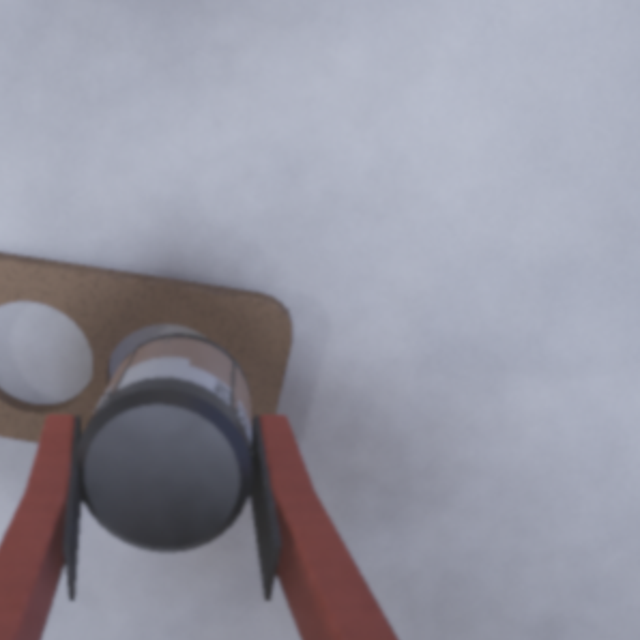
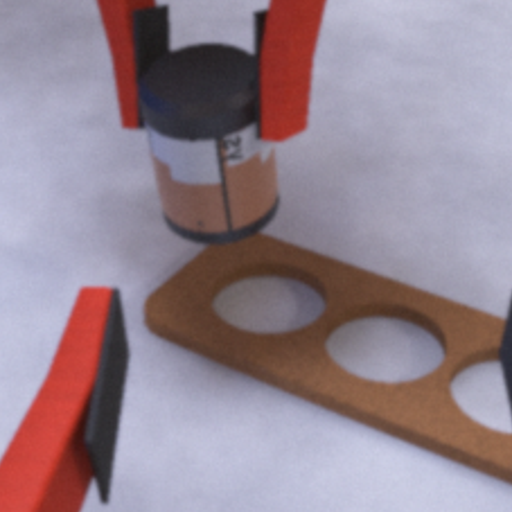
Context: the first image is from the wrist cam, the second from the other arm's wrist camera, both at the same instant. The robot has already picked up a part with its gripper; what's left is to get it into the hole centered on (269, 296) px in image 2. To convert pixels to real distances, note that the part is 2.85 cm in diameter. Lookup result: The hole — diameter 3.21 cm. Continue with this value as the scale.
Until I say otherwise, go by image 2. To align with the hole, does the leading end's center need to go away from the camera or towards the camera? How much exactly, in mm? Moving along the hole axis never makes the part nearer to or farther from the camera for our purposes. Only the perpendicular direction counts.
away, 10.8 mm
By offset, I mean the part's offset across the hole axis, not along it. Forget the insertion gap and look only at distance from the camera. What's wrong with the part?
Too close to the camera.
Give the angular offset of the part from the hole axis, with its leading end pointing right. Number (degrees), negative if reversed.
5
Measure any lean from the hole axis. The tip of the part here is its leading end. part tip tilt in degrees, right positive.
5
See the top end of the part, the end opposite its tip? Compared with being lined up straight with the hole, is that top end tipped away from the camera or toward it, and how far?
Toward the camera, 10 degrees.
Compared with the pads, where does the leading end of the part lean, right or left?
left
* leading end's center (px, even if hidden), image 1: (180, 398)
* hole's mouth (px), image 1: (168, 382)
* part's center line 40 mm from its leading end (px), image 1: (161, 478)
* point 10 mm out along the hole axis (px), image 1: (163, 401)
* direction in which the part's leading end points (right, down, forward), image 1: [0.13, -0.30, 0.95]
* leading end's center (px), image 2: (221, 210)
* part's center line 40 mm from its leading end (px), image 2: (201, 73)
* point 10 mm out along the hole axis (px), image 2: (269, 266)
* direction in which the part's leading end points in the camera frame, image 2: [0.07, 0.72, 0.69]
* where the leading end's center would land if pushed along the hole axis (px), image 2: (224, 320)
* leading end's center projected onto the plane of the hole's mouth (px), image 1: (193, 329)
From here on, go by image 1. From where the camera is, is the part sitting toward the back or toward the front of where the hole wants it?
front
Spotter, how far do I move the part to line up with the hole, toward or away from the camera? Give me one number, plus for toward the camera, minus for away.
-15.9 mm
